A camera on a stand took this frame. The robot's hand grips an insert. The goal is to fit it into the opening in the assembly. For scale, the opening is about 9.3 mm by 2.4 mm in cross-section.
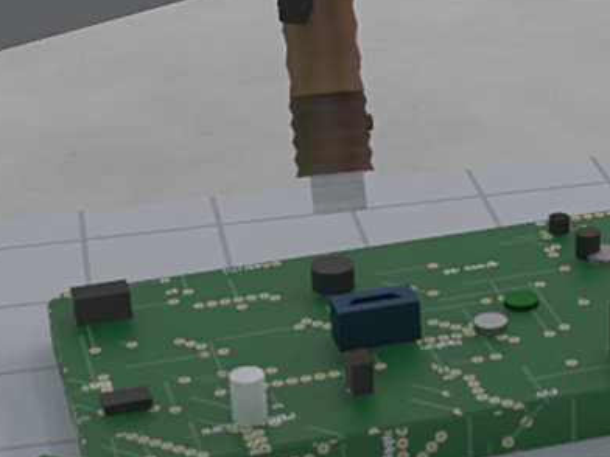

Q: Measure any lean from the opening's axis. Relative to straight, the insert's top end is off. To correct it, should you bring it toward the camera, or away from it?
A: toward
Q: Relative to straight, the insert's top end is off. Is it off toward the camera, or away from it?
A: away
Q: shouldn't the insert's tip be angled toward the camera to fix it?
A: no
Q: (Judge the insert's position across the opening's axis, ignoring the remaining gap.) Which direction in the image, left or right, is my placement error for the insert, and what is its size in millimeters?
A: Left, 5 mm
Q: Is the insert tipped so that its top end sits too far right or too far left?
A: left
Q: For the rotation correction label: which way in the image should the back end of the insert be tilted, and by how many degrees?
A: Right, 3°
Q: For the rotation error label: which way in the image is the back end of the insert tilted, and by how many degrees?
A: Left, 3°
